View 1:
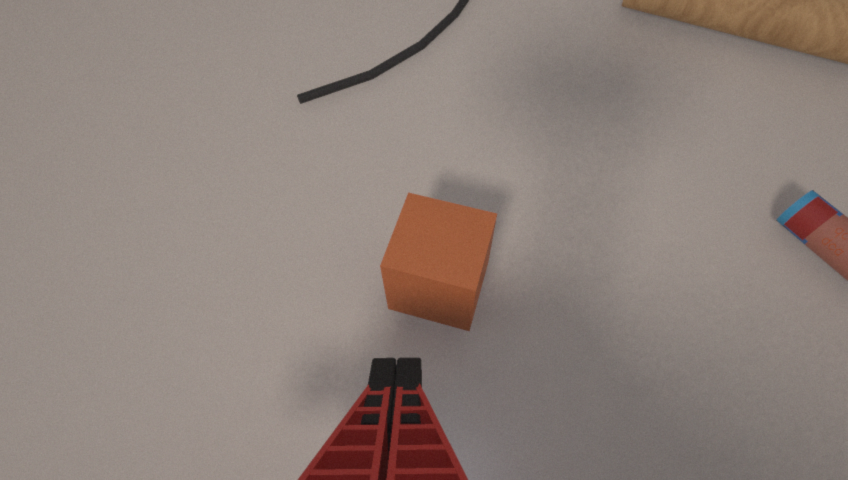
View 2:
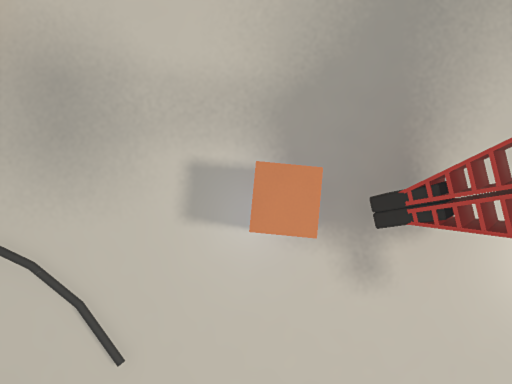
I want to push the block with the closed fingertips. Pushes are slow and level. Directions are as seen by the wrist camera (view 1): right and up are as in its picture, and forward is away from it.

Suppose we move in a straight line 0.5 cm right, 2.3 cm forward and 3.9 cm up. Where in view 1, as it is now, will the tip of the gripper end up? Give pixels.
(415, 254)

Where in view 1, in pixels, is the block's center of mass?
(439, 263)

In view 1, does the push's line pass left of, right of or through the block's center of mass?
Left of it

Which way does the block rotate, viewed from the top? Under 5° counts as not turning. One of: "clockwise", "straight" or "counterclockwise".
clockwise

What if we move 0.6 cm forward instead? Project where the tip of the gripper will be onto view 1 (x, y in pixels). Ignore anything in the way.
(398, 381)

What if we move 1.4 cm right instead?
(446, 387)
